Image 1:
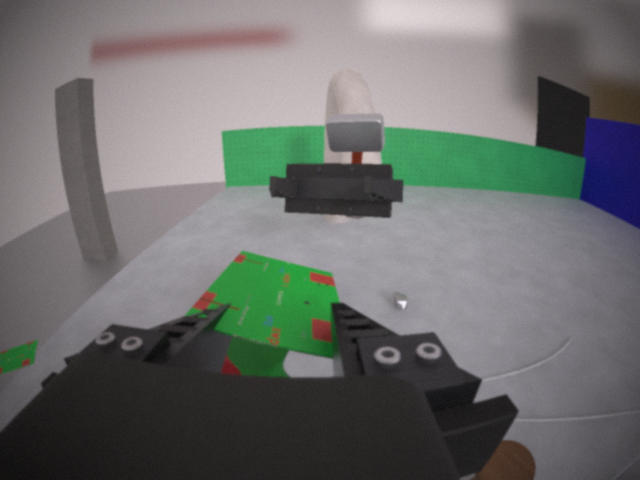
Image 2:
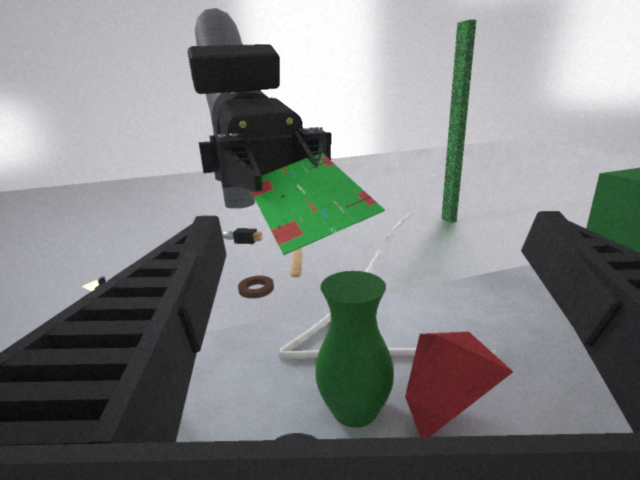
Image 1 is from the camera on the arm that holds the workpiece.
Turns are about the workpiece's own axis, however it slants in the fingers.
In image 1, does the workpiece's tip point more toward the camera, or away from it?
away

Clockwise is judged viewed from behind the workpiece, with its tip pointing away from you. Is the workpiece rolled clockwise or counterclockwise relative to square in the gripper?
clockwise

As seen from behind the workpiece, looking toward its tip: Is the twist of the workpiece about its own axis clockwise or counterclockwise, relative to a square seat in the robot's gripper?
clockwise

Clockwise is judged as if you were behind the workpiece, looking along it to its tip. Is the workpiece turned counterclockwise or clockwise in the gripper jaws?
clockwise
